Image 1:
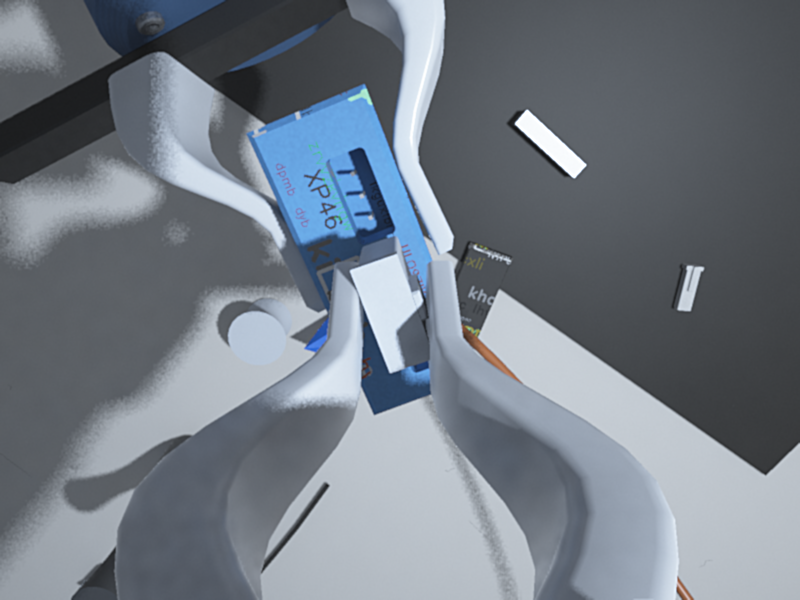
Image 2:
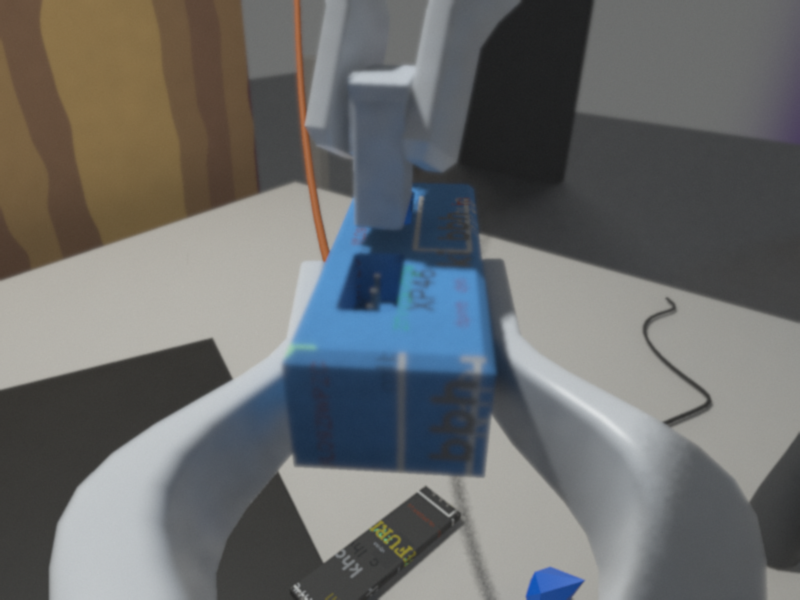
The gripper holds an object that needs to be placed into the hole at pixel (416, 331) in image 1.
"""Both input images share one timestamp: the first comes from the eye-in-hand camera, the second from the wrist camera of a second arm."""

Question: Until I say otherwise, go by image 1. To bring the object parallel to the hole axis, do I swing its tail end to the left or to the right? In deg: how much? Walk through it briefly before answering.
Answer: Leading end at [393, 281]
10 mm back along its center line: [393, 297]
If it were straight, that would be at [394, 297]
The difference has a component of 1.2 px to the left
At about 6.15 px/mm, that's 1.2 / 6.15 = 0.2 mm
Its tail end leans asin(0.2 / 10) = 1° that way, so its leading end points to the right
=> right, 1°
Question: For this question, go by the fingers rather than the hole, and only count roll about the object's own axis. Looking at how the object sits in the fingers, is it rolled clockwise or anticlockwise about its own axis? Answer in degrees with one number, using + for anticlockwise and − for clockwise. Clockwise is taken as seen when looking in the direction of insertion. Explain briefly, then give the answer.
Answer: Across its leading end, its midline runs from [376, 287] to [411, 275]
Square in the fingers, that would run from [375, 281] to [412, 281]
So it's rolled about 19° anticlockwise
=> 19
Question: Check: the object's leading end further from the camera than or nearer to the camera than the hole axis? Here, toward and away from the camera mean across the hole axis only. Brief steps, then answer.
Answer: Image 1: leading end at [393, 281], hole at [416, 331]
Image 2: leading end at [385, 209], hole at [391, 206]
Let g be the gap along the axis, d the offset away from image 1's camera, and s the offset to the right in image 1
s ≈ -3.0 mm
In image 1 it looks -9.5 mm out along the axis: 0.34 g + 0.94 d + 0.04 s = -9.5
In image 2 it looks -0.5 mm out along the axis: 0.94 g + 0.32 d + 0.12 s = -0.5
Solving: g = 3.7 mm, d = -11.3 mm
=> nearer
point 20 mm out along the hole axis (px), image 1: [423, 374]
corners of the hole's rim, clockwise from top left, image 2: [375, 190], [415, 191], [410, 224], [364, 223]
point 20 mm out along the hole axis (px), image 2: [391, 82]
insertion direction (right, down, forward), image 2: [0.00, 0.87, 0.49]
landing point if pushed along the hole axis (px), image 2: [385, 232]
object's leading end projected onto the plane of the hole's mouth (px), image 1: [393, 276]
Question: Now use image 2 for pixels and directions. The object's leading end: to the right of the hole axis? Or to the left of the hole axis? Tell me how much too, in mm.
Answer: left, 1.1 mm
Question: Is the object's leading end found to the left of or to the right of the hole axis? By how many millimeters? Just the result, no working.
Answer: left, 1.1 mm
